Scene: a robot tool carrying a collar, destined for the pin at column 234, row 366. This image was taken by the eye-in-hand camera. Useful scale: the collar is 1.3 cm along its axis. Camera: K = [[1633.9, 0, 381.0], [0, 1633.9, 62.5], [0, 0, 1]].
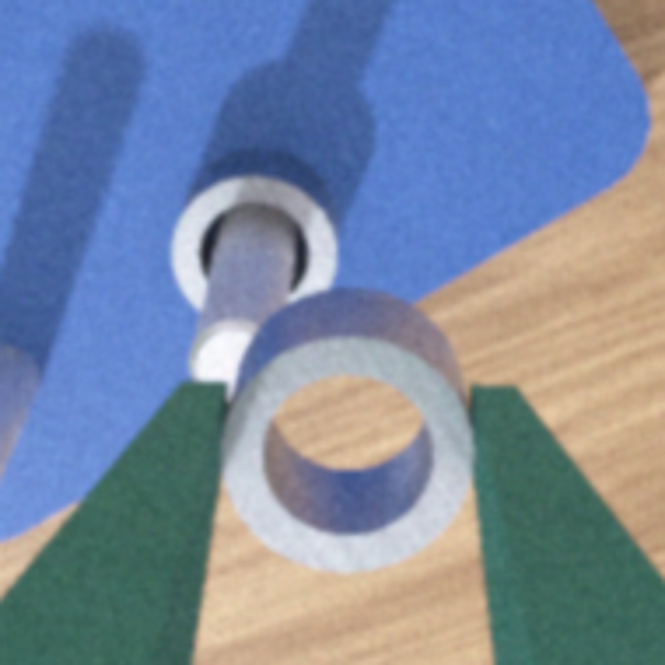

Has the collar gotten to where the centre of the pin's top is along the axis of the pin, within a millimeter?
no
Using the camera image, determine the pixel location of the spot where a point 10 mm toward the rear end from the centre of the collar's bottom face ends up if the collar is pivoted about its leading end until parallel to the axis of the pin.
(348, 445)
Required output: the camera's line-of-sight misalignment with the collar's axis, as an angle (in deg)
23°
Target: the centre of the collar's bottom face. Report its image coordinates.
(349, 395)
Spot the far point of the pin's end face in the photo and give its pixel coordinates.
(231, 400)
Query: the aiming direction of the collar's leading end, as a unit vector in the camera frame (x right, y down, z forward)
[-0.01, -0.20, 0.98]
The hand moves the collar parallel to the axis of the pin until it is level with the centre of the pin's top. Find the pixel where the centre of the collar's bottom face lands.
(351, 282)
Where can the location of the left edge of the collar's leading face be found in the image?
(234, 384)
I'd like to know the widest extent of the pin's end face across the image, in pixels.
74 px
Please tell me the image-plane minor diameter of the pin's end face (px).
68 px
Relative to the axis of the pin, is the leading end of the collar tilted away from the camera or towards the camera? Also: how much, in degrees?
away, 3°
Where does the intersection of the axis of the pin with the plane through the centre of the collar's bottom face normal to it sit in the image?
(212, 493)
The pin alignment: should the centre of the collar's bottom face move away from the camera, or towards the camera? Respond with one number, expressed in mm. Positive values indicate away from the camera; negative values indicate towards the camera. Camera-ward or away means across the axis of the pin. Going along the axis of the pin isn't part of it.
12
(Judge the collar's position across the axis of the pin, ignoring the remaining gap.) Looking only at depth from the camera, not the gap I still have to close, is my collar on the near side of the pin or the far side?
It's on the near side.
